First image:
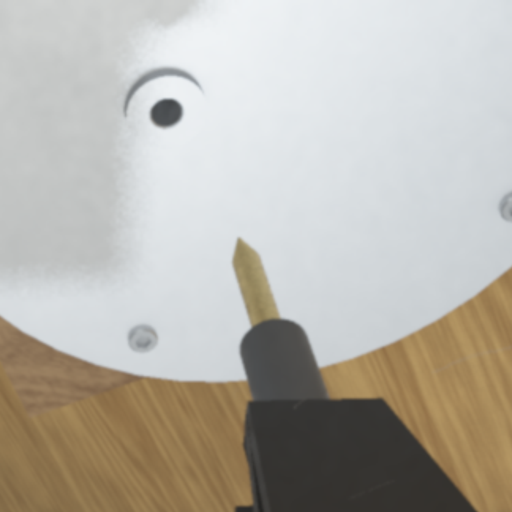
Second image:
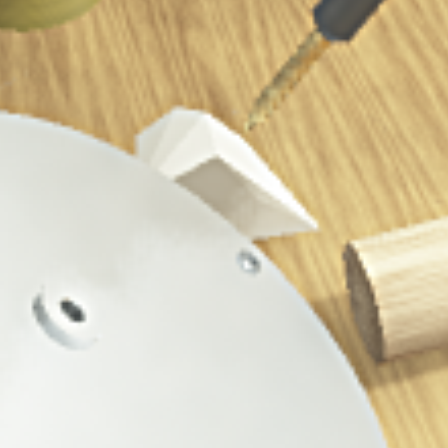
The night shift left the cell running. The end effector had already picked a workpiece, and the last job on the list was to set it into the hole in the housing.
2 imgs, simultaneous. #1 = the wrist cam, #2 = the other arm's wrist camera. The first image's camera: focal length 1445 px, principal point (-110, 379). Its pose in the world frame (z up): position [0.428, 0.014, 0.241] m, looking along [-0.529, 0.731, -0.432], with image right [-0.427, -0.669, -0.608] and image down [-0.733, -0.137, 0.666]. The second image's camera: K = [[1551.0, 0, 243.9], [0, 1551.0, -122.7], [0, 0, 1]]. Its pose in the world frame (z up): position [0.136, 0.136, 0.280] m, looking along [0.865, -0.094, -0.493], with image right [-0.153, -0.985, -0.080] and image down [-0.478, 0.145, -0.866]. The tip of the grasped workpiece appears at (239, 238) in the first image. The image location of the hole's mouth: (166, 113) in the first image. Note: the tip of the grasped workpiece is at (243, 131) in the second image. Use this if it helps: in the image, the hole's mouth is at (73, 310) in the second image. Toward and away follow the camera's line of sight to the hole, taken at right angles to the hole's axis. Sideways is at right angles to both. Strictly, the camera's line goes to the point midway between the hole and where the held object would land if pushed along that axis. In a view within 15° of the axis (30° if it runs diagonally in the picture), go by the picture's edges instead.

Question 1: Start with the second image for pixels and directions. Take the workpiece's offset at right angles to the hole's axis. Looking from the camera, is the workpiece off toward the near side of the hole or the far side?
Far side

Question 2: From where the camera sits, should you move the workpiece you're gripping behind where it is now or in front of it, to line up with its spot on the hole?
In front

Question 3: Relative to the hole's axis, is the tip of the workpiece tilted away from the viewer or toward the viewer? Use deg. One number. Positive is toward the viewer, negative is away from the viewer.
0.0

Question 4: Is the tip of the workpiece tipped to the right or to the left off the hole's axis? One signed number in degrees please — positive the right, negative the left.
0.0

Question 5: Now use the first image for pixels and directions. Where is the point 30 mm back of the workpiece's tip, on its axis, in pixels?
(285, 382)

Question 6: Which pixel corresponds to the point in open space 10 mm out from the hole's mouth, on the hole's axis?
(175, 144)

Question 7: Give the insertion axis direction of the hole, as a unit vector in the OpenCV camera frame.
[0.03, -0.59, 0.80]

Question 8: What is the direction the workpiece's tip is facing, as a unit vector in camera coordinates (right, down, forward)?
[0.03, -0.59, 0.80]

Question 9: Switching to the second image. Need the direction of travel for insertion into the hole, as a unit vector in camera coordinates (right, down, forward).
[-0.58, 0.75, 0.31]

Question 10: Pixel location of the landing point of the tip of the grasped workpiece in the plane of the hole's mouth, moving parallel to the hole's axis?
(95, 310)

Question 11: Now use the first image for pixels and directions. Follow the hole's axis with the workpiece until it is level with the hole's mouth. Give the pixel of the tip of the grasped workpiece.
(191, 90)

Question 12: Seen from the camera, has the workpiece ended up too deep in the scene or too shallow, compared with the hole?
Too shallow

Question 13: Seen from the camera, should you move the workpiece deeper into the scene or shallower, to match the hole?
Deeper

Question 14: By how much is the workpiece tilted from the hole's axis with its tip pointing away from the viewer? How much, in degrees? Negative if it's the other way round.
0.0
